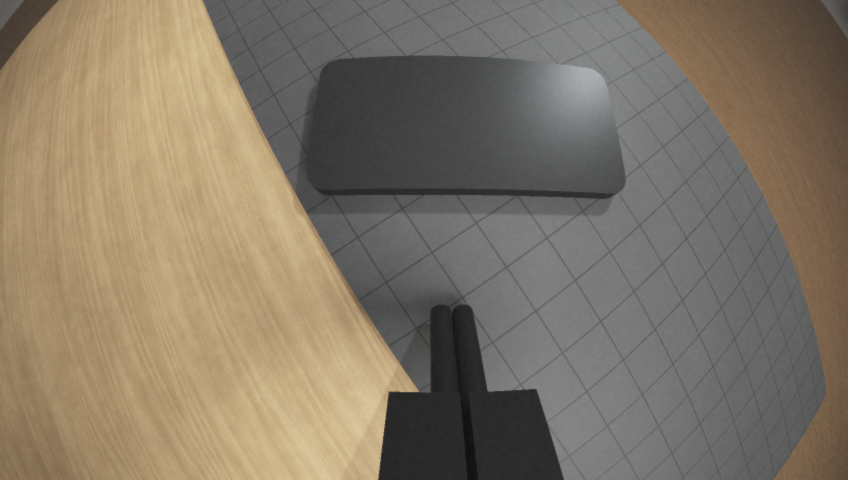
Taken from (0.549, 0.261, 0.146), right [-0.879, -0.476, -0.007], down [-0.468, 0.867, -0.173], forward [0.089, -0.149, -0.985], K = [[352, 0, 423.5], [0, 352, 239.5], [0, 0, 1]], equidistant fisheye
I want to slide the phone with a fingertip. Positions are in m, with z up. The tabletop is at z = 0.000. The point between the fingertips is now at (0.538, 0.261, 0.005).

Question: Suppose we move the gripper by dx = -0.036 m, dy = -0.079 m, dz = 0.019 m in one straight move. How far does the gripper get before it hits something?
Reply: All the way

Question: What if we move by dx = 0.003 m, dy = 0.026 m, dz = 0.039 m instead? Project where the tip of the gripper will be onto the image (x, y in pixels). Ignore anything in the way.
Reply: (409, 394)

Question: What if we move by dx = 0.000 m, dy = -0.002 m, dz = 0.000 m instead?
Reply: (453, 311)
